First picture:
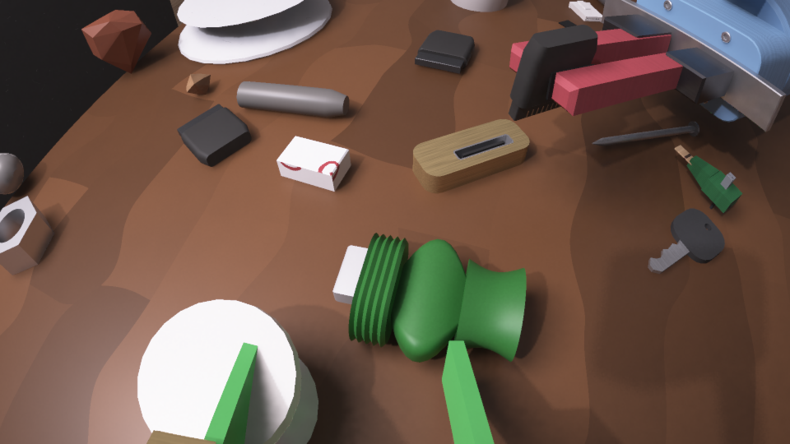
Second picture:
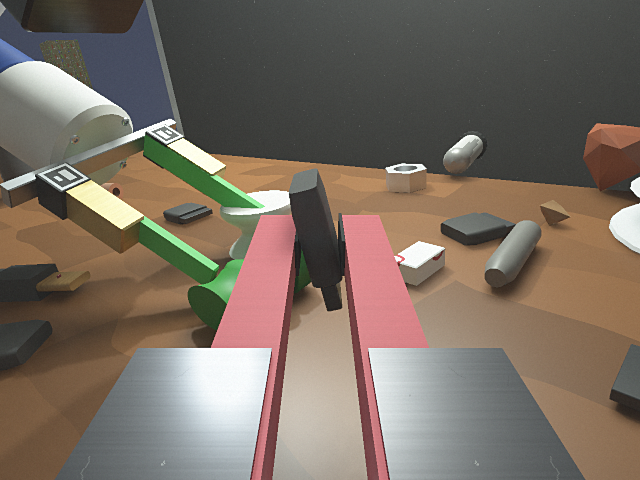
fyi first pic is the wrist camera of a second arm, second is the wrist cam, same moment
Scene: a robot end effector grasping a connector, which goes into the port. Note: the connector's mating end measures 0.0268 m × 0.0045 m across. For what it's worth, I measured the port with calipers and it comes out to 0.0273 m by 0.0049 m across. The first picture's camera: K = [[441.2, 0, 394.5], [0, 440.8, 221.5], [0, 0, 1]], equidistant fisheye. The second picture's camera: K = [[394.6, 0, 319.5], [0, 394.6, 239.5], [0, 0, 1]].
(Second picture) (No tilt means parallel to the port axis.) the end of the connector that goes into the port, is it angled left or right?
right

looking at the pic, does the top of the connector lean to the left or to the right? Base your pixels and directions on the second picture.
left

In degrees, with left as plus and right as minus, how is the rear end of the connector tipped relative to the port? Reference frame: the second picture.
+8.1°

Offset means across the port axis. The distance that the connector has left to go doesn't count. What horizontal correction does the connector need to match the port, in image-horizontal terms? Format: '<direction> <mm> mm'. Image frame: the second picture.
right 15.8 mm

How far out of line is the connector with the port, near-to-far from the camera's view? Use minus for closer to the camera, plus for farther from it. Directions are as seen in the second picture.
-10.9 mm

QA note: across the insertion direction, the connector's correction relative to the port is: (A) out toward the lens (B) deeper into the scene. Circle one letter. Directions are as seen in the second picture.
B

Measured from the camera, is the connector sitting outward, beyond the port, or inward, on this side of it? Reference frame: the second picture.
Inward
